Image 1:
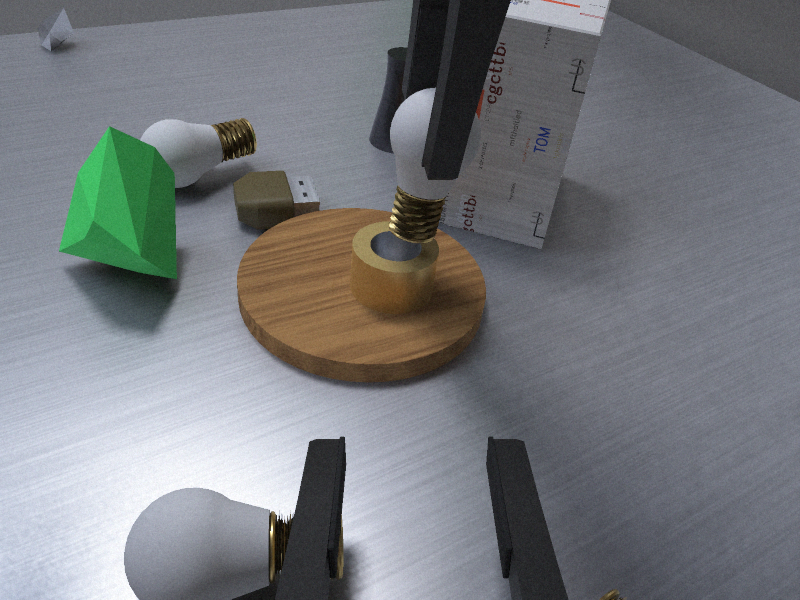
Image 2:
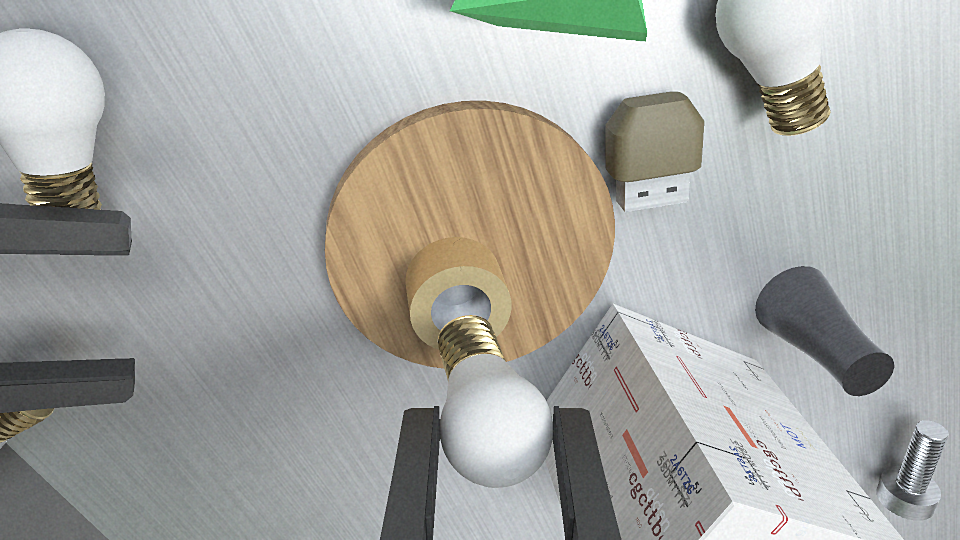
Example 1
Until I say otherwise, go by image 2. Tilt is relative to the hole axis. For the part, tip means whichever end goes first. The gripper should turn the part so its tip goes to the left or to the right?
So the tip goes to the right.

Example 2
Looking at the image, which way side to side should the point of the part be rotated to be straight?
Right

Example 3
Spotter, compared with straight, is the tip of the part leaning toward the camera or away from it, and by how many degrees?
Toward the camera, 7.8°

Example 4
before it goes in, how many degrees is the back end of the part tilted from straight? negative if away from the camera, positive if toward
-7.8°

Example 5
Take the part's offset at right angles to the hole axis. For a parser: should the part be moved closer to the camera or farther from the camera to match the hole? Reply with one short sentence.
It should be moved closer to the camera.

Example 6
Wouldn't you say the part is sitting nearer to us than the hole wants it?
No
